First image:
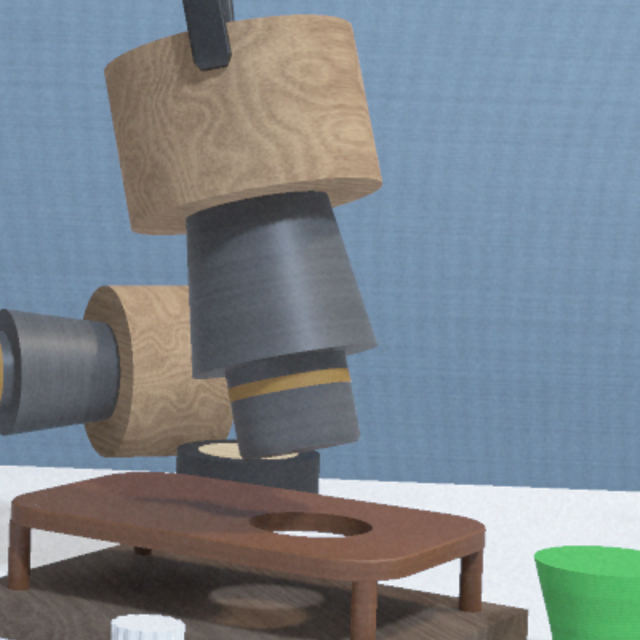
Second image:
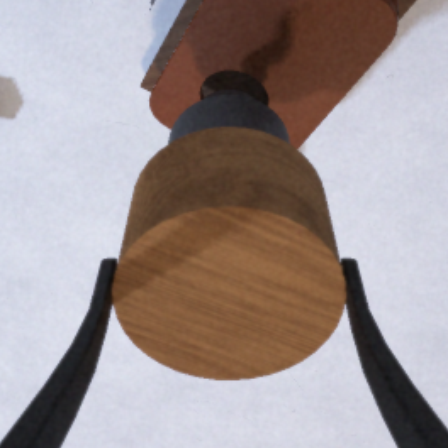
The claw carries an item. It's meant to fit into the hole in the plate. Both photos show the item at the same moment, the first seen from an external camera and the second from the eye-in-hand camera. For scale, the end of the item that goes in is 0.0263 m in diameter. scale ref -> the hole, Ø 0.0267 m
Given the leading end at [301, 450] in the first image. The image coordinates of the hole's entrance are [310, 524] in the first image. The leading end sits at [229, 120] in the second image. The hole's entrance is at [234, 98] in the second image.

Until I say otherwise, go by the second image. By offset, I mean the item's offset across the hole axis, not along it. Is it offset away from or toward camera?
Toward

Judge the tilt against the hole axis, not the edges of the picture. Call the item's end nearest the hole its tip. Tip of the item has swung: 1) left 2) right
1

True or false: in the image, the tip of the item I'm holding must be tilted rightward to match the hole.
True

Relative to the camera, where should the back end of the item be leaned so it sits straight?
Away from the camera

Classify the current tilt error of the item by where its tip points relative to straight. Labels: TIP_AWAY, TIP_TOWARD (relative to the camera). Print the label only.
TIP_AWAY

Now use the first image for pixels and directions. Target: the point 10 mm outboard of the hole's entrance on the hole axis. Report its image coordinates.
[312, 477]

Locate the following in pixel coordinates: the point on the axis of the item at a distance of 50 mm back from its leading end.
[259, 223]

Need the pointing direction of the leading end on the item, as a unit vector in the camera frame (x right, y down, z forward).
[0.17, 0.97, -0.18]

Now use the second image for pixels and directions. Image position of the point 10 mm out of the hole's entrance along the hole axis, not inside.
[229, 115]

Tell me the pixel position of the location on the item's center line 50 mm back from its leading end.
[229, 203]

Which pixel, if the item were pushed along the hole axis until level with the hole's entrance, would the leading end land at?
[236, 93]

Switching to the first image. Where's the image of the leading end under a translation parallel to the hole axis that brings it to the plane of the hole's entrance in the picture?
[298, 522]

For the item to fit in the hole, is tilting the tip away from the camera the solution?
Yes

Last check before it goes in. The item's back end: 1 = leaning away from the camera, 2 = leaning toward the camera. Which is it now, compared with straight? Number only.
1
